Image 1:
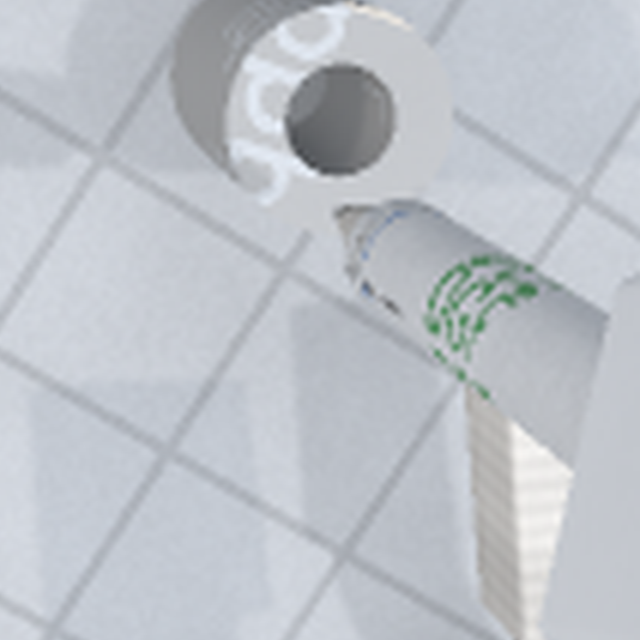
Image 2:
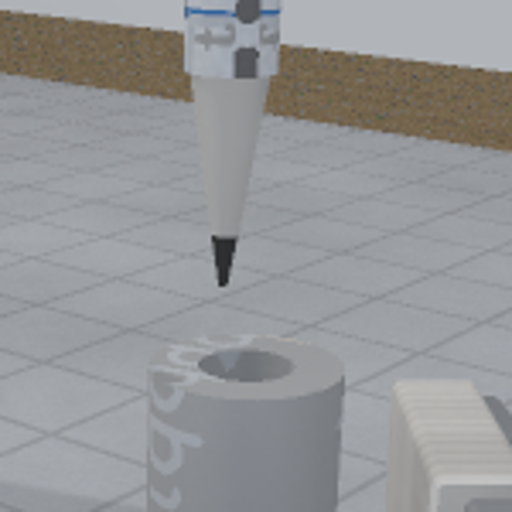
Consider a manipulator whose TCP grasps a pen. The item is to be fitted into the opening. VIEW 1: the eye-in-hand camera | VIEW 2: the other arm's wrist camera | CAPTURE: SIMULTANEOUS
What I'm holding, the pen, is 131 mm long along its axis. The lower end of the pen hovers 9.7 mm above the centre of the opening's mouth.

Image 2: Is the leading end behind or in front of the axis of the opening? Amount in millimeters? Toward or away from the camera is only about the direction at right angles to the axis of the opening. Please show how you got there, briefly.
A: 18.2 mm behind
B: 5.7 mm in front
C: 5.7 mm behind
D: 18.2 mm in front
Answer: Image 2: leading end at (222, 285), opening at (246, 365)
Image 1: leading end at (339, 212), opening at (340, 120)
Let g be the gap along the axis, d the offset away from image 2's camera, and s the offset to the right in image 2
s ≈ -2.5 mm
In image 2 it looks 7.3 mm out along the axis: 0.94 g + 0.33 d = 7.3
In image 1 it looks 6.0 mm across the axis (down is positive): -0.79 d - 0.61 s = 6.0
Solving: g = 9.8 mm, d = -5.7 mm
So: B
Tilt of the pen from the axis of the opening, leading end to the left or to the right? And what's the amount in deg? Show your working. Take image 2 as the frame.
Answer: Leading end at (222, 285)
20 mm back along its center line: (230, 63)
If it were straight, that would be at (229, 64)
The difference has a component of 1.6 px to the right
At about 11.46 px/mm, that's 1.6 / 11.46 = 0.1 mm
Its tail end leans asin(0.1 / 20) = 0° that way
So: 0°
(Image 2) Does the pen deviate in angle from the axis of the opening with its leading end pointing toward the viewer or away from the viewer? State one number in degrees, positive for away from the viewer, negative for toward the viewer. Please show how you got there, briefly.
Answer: If it were straight, the pen would be seen about 73° from end-on
It's seen about 75° from end-on
Its tail end leans 75 - 73 = 2° away from the viewer, so its leading end points toward the viewer
So: -2
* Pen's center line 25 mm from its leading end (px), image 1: (420, 269)
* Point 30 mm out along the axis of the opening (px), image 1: (433, 184)
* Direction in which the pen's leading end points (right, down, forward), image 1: [-0.15, -0.23, 0.96]
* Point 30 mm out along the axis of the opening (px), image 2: (257, 51)
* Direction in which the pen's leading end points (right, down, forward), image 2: [-0.02, 0.93, 0.36]
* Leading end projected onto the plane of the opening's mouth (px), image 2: (220, 384)
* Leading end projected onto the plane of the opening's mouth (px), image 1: (313, 190)
